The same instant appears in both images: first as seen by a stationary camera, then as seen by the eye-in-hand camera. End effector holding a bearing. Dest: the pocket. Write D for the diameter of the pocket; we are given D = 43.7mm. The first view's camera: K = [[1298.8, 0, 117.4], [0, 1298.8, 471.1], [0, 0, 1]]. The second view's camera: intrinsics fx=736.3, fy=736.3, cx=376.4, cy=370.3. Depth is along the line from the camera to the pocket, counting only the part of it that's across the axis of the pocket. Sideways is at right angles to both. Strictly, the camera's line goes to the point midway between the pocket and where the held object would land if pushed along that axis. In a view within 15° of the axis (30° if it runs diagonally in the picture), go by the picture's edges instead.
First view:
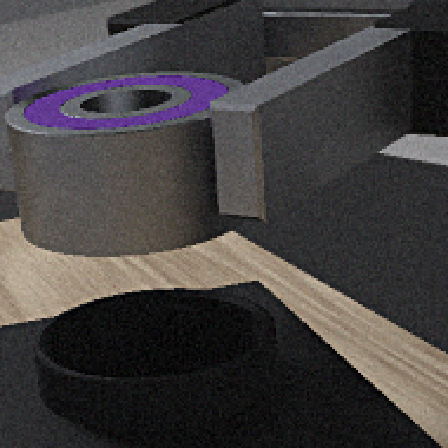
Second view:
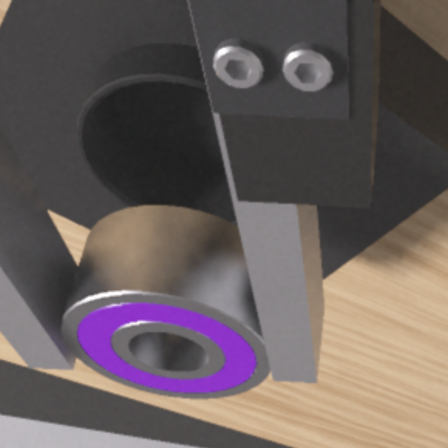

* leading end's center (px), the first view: (137, 215)
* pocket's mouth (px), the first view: (153, 330)
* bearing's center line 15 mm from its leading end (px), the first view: (129, 134)
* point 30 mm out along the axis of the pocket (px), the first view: (140, 182)
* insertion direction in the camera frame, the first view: [0.09, 0.88, 0.47]
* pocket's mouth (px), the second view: (184, 163)
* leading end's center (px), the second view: (186, 271)
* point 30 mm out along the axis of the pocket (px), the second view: (158, 265)
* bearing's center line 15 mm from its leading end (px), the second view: (174, 328)
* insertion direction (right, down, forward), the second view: [0.05, -0.86, 0.51]
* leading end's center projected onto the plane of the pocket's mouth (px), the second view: (206, 185)
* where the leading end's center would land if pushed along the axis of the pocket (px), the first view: (149, 345)
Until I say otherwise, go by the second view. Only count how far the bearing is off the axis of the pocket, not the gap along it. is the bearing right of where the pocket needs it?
yes
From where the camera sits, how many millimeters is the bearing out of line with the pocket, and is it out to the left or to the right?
5.9 mm, to the right
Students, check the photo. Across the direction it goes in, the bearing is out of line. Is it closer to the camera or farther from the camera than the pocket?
Farther
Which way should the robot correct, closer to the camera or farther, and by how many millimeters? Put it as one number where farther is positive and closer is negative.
-5.1 mm
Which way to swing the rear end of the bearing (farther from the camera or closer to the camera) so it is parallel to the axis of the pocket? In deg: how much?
1.1 deg closer
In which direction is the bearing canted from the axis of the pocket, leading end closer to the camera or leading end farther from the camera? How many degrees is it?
1.1 deg closer
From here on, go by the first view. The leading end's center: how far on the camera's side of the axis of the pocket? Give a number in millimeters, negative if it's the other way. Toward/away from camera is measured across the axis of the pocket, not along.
7.7
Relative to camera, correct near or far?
Far
